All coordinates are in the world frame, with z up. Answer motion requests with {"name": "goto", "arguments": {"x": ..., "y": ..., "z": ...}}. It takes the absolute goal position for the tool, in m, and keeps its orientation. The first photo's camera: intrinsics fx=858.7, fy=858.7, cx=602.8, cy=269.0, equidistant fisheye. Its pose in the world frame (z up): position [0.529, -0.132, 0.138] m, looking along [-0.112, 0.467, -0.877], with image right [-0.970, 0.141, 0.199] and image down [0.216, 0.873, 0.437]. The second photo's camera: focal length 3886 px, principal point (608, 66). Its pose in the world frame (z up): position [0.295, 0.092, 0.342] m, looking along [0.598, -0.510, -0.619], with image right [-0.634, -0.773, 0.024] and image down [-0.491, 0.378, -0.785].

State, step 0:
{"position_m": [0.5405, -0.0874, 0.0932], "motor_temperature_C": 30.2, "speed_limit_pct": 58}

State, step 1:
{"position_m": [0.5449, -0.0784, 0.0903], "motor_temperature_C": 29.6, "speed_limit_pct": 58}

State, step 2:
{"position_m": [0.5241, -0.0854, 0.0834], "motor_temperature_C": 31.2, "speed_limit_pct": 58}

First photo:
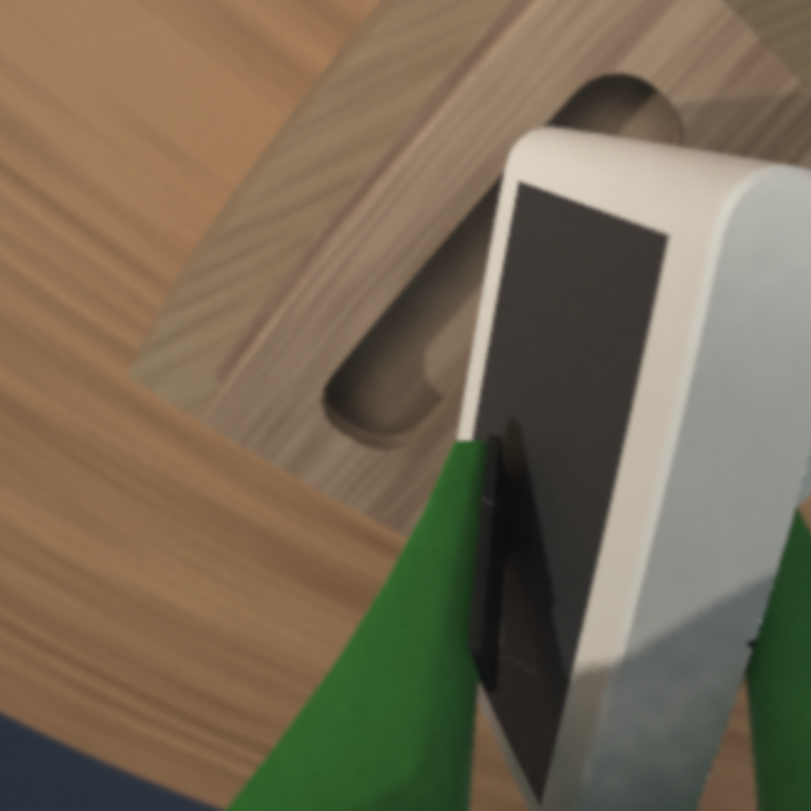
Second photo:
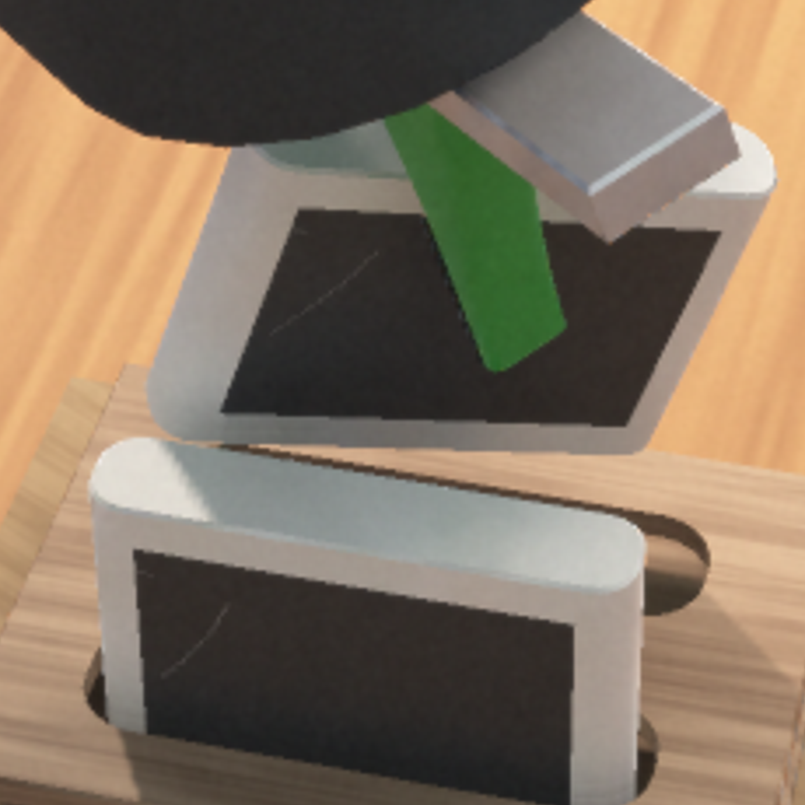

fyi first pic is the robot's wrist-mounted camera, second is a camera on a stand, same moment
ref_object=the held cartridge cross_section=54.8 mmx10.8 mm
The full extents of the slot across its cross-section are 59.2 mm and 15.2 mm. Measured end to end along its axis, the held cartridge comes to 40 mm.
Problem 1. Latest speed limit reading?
58%
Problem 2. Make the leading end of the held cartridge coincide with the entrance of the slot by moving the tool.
{"name": "goto", "arguments": {"x": 0.5239, "y": -0.0894, "z": 0.0642}}
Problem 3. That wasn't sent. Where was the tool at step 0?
[0.5405, -0.0874, 0.0932]
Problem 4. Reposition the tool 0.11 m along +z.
{"name": "goto", "arguments": {"x": 0.5241, "y": -0.0854, "z": 0.1934}}
